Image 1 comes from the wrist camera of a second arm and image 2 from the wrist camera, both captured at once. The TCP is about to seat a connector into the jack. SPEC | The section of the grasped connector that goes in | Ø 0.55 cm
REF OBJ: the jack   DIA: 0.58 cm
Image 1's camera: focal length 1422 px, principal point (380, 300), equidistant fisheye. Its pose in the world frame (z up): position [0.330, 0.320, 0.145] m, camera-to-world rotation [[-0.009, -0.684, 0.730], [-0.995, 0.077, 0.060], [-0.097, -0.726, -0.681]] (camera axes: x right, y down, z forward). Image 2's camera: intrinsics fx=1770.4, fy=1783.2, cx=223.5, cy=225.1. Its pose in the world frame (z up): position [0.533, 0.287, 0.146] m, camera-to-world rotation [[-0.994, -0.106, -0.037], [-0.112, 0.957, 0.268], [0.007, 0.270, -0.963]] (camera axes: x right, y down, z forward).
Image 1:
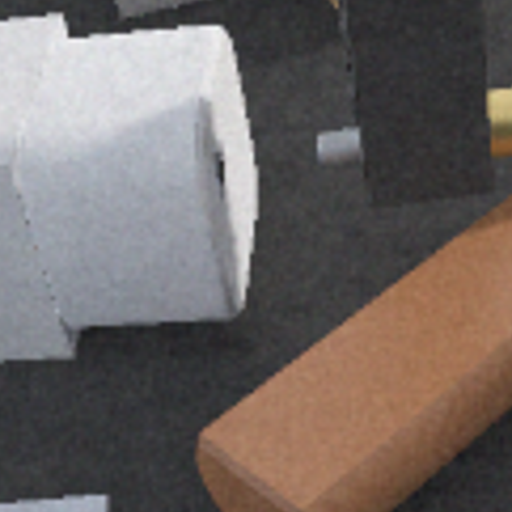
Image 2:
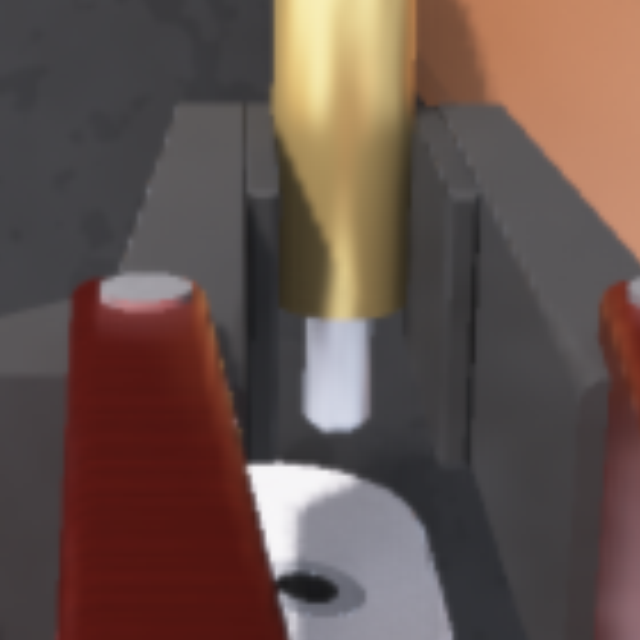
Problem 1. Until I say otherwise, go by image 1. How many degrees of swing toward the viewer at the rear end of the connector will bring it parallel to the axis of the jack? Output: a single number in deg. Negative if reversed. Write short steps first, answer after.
If it were straight, the connector would be seen about 83° from end-on
It's seen about 90° from end-on
Its rear end leans 90 - 83 = 7° away from the viewer, so its tip points toward the viewer
Answer: 7
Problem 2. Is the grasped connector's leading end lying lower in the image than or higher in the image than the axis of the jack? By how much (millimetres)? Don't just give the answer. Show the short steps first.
Tip at (317, 150), jack at (220, 168)
Gap along the axis ≈ 16.6 mm
Pushed straight in, it lands at (218, 157)
Its miss has a component of 11.1 px toward the top of the picture
Scale that way ≈ 6.02 px/mm
Offset = 11.1 / 6.02 = 1.8 mm
Answer: Higher, 1.8 mm
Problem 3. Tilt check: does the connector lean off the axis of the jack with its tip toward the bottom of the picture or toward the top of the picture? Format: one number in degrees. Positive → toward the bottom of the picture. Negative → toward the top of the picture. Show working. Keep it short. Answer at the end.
Tip at (317, 150)
30 mm back along its center line: (498, 124)
If it were straight, that would be at (501, 138)
The difference has a component of 14.7 px toward the top of the picture
At about 6.1 px/mm, that's 14.7 / 6.1 = 2.4 mm
Its rear end leans asin(2.4 / 30) = 5° that way, so its tip points toward the bottom of the picture
Answer: 5
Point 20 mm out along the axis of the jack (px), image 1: (340, 160)
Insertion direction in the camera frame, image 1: [-1.00, 0.06, 0.08]
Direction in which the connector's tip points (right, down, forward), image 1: [-0.99, 0.15, -0.02]
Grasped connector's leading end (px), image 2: (336, 422)
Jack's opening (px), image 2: (307, 587)
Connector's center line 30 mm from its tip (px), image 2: (343, 71)
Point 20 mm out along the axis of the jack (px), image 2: (342, 375)
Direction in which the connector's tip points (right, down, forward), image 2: [0.00, 0.96, 0.27]
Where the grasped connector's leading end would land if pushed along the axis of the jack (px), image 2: (307, 599)
